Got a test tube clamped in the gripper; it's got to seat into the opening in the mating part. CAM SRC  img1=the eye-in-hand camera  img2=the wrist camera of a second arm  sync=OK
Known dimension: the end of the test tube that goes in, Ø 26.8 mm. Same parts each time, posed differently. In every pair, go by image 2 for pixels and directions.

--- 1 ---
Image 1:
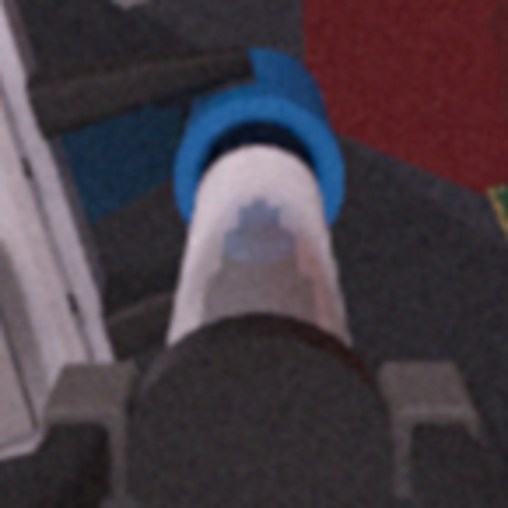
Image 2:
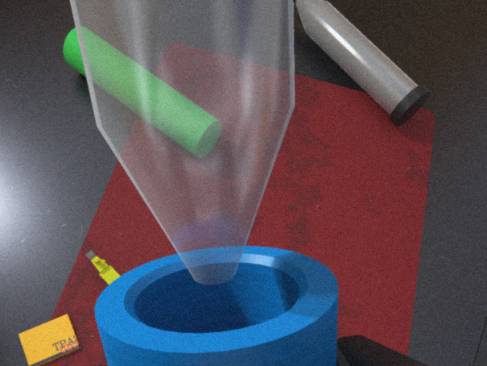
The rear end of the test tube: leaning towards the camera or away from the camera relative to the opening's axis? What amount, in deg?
0°
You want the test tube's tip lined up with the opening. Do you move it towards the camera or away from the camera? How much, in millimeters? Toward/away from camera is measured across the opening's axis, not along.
0 mm
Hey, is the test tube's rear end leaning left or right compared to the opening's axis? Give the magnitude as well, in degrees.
0°

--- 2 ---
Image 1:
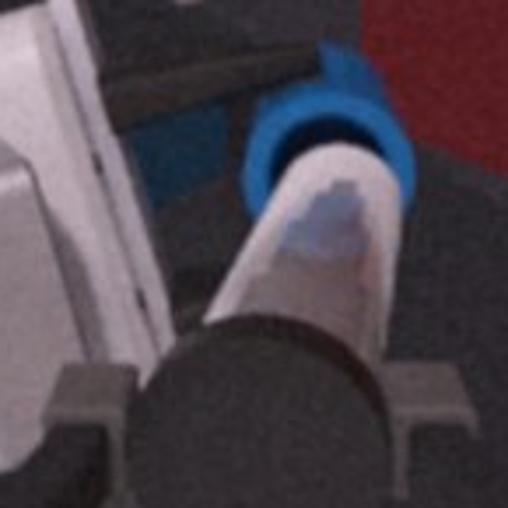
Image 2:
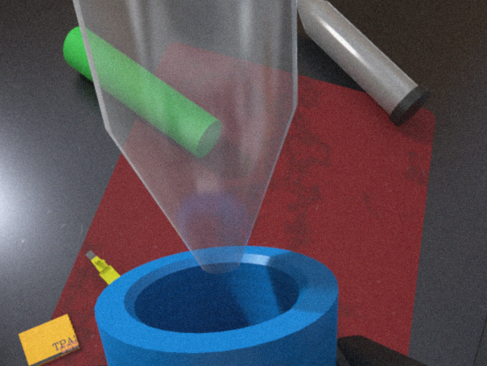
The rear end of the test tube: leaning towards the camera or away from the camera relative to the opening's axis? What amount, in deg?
Towards, 7°
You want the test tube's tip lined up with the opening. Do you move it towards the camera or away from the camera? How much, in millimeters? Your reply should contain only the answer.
Towards, 4 mm
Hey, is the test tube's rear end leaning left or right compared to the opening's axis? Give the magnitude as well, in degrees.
Left, 1°

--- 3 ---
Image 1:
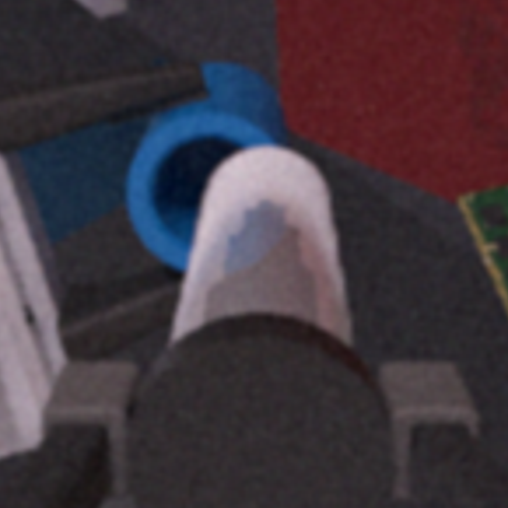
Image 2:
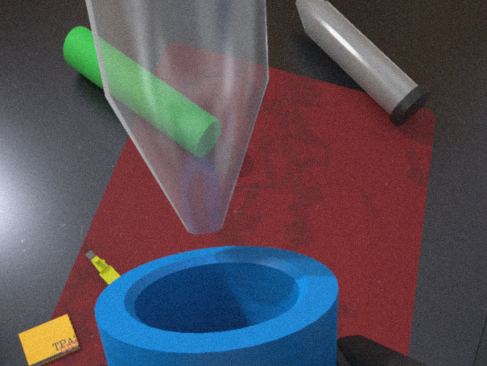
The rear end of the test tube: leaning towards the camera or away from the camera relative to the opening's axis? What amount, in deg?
Towards, 1°
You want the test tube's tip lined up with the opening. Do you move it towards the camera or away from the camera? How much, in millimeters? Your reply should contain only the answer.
Towards, 14 mm
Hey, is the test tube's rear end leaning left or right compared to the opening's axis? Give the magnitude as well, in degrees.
0°

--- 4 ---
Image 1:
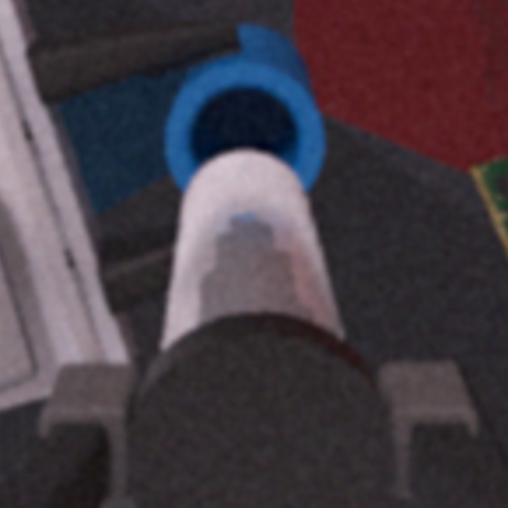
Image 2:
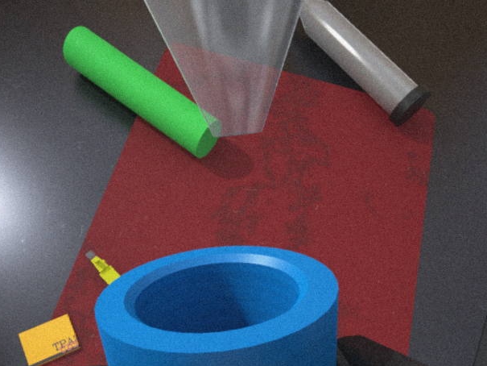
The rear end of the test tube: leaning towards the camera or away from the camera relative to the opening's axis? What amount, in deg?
Away, 2°
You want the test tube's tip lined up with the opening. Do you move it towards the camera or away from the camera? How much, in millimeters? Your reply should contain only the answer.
Away, 1 mm
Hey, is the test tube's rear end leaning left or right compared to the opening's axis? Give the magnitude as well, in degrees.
0°

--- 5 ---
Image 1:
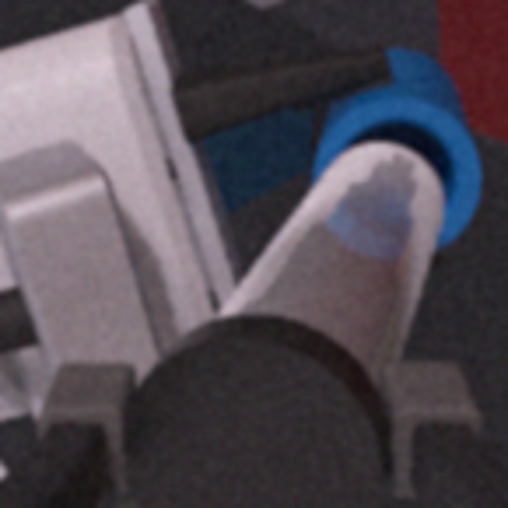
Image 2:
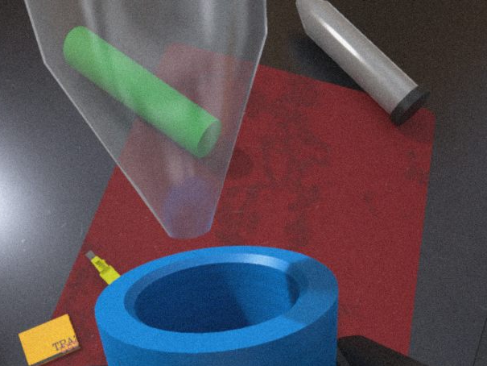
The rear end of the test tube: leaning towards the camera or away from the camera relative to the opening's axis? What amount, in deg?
Towards, 7°
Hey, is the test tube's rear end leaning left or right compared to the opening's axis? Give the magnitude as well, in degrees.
Left, 2°
